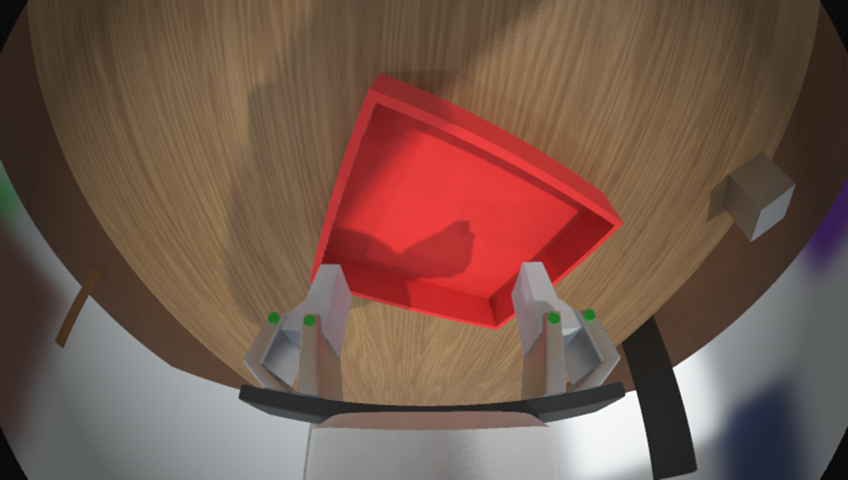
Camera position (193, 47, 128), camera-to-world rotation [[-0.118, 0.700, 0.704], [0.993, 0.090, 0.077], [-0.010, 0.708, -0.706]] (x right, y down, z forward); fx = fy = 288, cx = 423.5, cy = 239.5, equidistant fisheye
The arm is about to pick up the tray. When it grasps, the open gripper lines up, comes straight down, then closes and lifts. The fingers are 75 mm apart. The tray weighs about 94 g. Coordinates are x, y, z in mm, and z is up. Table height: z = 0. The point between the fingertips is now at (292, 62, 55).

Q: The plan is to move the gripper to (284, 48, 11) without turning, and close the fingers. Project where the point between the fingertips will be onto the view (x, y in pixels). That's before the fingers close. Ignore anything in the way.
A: (406, 202)

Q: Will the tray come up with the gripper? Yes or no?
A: No
